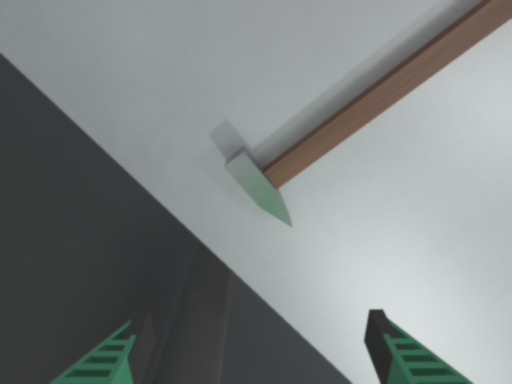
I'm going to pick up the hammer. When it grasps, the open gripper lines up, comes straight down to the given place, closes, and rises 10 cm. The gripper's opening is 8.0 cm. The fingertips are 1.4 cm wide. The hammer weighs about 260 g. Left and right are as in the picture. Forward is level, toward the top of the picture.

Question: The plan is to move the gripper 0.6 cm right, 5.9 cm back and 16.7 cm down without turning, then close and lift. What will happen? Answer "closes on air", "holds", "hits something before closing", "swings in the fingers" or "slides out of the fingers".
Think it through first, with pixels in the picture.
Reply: Open fingertips: [222, 233] and [305, 233]
Their height above the table: 0.5 cm
Way in: clear.
Between the pads: nothing. They close 0.8 cm to the side of it.
Answer: closes on air

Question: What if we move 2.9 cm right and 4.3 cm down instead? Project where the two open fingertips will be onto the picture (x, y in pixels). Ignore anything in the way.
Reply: [236, 259] and [394, 258]
